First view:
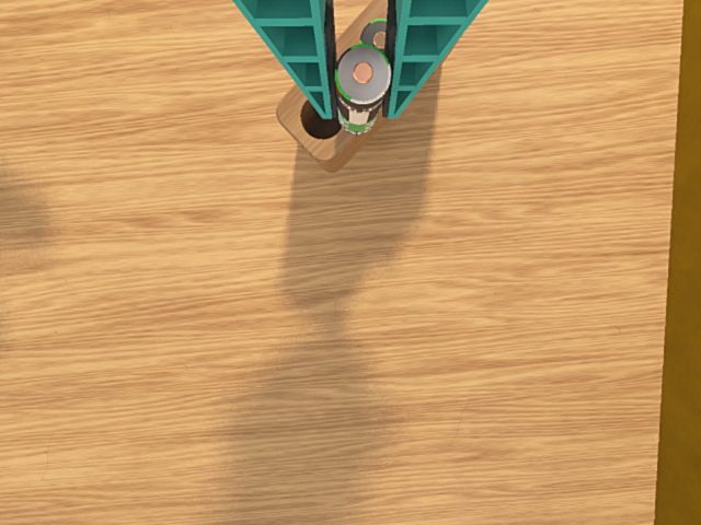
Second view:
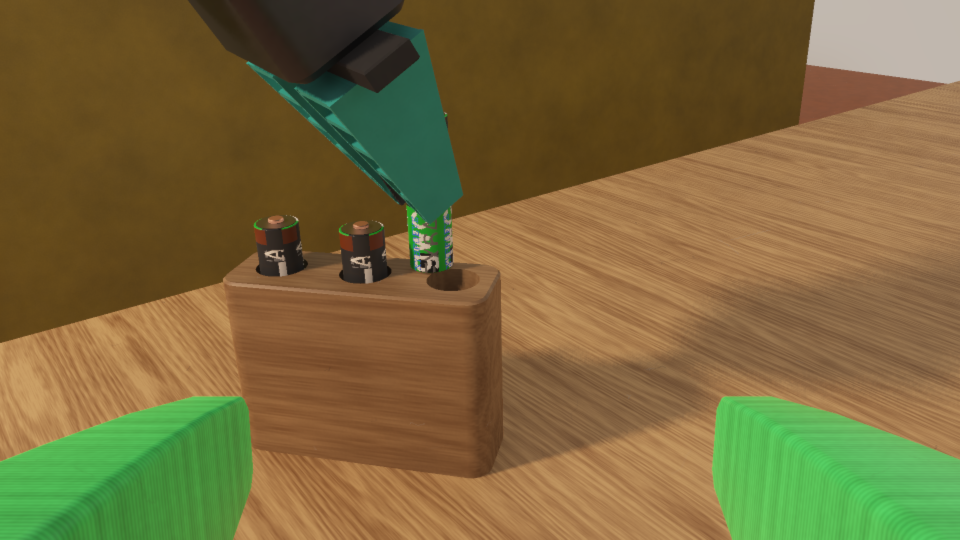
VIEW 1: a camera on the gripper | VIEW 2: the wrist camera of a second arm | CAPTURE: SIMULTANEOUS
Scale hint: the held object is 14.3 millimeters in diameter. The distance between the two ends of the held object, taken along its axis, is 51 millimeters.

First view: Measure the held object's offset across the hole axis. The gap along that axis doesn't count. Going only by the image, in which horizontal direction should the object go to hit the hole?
Leftward
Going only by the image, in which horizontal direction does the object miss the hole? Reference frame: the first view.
Rightward
